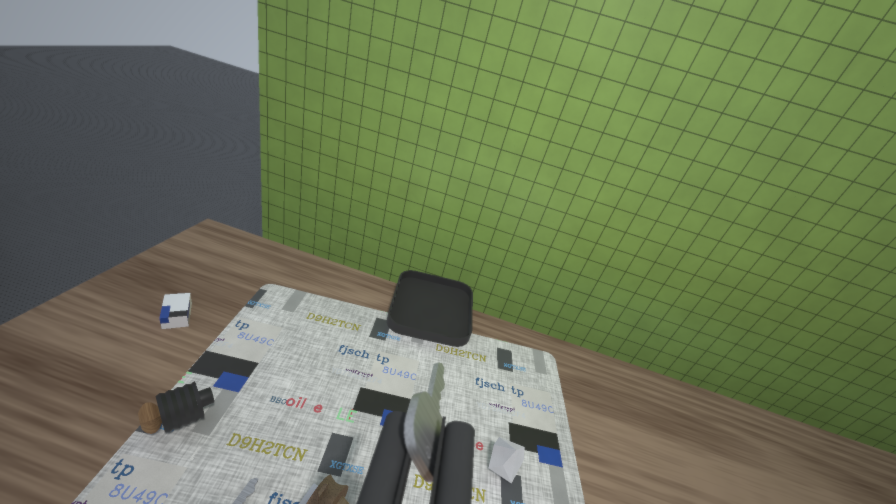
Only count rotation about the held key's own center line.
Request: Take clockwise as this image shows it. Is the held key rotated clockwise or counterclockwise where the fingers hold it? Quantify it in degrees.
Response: 28.6 degrees counterclockwise
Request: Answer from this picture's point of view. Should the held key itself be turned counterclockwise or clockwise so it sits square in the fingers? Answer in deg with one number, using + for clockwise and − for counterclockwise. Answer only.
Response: +28.6
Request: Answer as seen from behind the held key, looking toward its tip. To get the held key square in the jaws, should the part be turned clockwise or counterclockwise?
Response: Clockwise
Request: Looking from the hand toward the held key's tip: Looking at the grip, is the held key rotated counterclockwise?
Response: Yes
